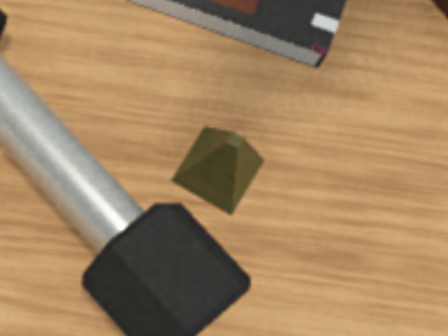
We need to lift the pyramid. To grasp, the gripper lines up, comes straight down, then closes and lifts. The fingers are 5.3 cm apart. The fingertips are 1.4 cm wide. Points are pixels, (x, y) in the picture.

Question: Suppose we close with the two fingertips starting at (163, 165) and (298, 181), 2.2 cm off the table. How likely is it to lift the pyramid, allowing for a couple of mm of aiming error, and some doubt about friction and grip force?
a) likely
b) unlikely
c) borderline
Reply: c
